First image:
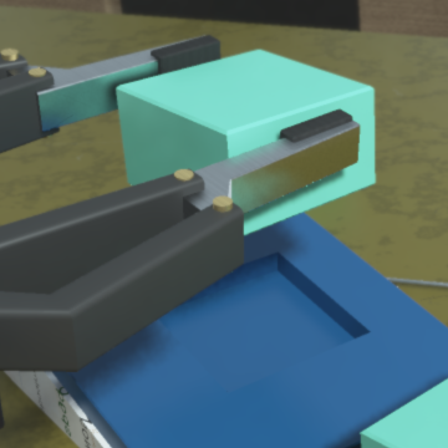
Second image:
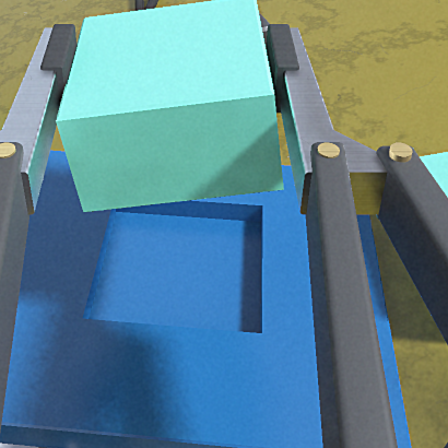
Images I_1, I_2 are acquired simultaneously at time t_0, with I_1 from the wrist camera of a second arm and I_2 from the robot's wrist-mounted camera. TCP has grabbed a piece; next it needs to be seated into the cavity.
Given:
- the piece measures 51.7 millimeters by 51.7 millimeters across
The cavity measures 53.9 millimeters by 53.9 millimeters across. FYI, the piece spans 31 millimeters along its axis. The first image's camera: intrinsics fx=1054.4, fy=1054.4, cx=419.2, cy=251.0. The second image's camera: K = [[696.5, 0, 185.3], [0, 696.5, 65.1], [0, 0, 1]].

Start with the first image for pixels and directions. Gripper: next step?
Swing the piece's tail end 5° to the right and 7° nearer to the camera, pivoting on its leading end. Twist it 6° clockwise, as seen from its tail end. Shift the piece 2 mm to the right and 3 mm further from the camera. Then guide it straight in.
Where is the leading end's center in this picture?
[251, 185]
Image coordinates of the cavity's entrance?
[255, 316]
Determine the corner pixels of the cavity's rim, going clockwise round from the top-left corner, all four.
[140, 299], [278, 251], [370, 332], [228, 393]
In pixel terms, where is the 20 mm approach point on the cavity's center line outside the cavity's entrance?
[256, 266]
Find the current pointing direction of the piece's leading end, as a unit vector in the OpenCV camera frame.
[-0.01, 0.89, 0.46]
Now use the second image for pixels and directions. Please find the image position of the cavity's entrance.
[180, 257]
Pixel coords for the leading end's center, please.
[183, 141]
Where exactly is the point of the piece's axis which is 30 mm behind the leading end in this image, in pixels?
[166, 52]
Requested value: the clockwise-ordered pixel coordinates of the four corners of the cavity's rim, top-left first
[114, 195], [262, 205], [262, 333], [82, 318]
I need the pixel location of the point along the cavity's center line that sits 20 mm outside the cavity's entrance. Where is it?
[180, 212]
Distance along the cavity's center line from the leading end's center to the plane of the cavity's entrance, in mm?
51 mm
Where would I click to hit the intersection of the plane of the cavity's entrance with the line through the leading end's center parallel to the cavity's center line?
[183, 265]
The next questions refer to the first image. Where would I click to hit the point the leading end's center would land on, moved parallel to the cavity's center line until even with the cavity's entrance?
[248, 321]
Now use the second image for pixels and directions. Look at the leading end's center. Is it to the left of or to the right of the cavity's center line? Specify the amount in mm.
right, 1 mm
